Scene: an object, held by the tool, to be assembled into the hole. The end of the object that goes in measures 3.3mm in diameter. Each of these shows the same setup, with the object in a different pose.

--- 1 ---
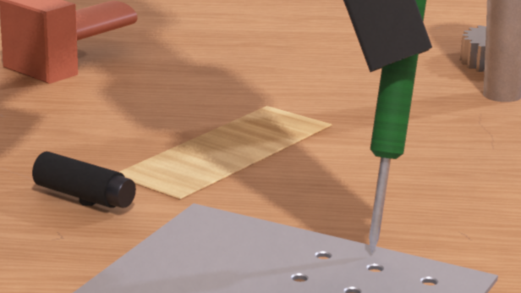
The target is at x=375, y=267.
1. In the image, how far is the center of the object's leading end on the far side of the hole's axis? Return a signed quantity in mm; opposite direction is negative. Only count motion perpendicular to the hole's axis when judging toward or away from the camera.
7.7
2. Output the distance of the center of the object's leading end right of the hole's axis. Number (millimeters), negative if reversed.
-1.4
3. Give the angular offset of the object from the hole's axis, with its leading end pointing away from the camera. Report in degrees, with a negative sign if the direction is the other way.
-20
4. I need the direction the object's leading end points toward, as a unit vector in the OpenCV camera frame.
[-0.13, 0.99, 0.11]

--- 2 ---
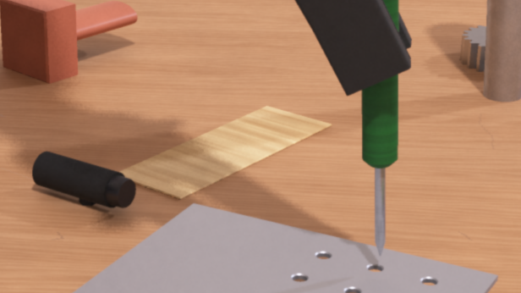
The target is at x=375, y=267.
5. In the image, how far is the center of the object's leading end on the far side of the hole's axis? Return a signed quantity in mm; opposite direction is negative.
-1.7
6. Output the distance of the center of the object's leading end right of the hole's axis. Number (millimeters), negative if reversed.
1.3
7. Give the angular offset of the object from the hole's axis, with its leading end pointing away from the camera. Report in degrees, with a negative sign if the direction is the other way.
0
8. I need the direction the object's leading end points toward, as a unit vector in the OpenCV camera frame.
[0.08, 0.91, 0.41]

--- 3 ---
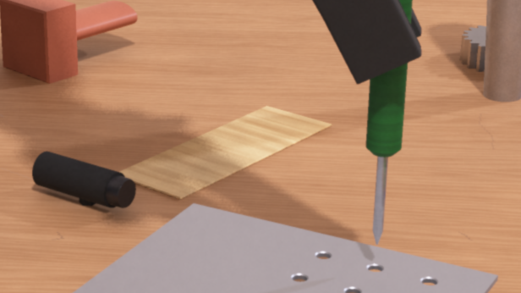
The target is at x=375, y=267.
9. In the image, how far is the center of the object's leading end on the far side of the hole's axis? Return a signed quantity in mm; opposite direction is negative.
0.0
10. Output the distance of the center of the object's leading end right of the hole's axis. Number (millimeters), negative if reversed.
0.0
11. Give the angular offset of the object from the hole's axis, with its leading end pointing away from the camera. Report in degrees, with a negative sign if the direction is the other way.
0
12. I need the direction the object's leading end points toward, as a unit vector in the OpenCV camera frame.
[0.02, 0.91, 0.42]
